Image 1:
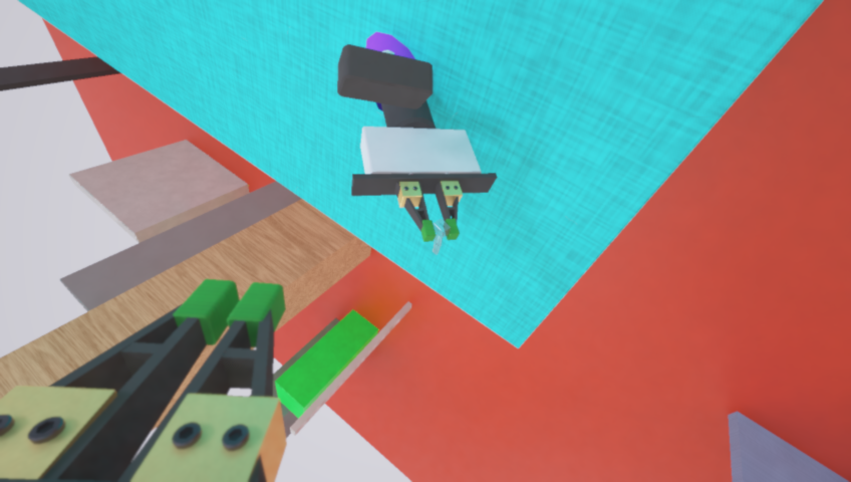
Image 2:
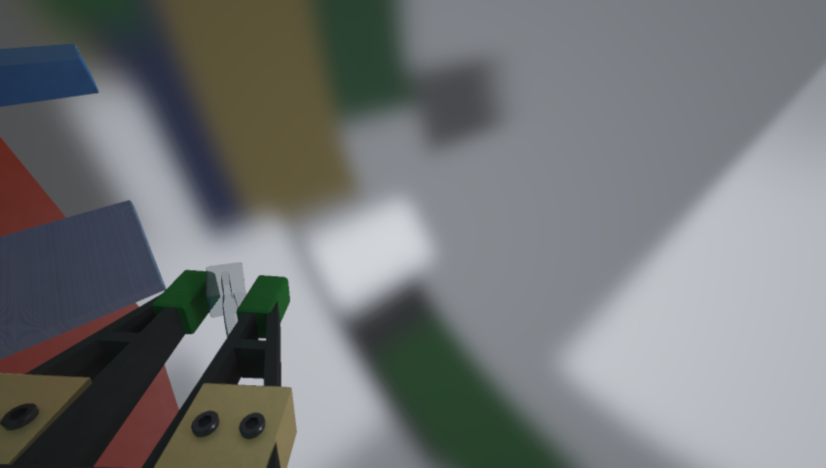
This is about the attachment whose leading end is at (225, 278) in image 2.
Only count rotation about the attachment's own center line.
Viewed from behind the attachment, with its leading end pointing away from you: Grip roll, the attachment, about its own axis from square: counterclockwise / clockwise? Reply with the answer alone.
Clockwise
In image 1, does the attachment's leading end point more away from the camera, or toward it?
Toward
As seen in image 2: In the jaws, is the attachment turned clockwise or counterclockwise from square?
Counterclockwise
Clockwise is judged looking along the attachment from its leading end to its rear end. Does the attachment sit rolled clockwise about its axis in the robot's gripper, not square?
No
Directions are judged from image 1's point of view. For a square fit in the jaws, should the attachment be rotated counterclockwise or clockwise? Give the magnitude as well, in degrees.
25 degrees clockwise
